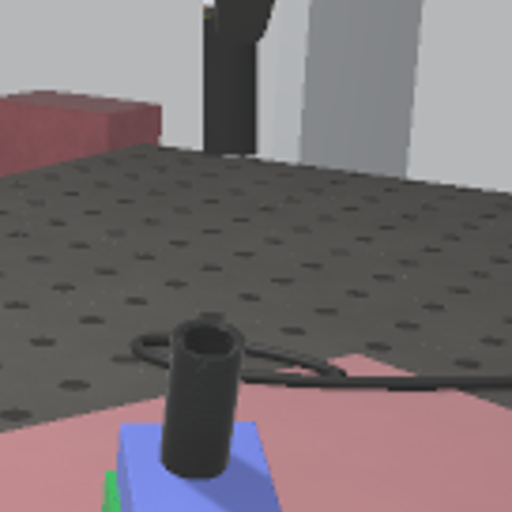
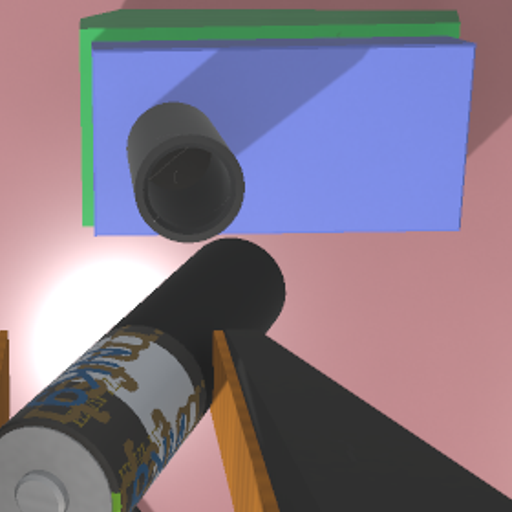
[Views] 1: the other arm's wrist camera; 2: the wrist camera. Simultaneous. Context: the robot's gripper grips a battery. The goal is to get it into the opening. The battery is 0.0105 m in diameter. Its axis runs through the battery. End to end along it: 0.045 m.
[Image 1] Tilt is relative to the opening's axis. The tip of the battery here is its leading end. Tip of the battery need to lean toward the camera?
No
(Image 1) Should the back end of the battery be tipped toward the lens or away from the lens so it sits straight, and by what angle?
Toward the lens, 23°
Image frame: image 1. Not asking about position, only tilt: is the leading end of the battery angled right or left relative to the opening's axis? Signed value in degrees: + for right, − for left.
7
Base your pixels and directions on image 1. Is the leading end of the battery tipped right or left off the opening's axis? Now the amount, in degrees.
7 degrees right
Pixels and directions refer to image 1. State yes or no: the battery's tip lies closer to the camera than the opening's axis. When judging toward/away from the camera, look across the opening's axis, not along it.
yes
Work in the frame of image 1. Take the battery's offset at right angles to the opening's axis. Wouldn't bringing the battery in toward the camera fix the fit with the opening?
No
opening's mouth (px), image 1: (209, 338)
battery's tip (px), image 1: (230, 155)
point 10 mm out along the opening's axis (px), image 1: (214, 298)
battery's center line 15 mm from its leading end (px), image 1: (230, 76)
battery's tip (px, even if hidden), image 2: (235, 286)
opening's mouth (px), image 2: (189, 189)
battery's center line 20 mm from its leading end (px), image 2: (168, 359)
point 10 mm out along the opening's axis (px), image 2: (196, 206)
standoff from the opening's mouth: 42.8 mm
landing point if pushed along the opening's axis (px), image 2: (195, 193)
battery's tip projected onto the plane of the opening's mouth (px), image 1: (207, 340)
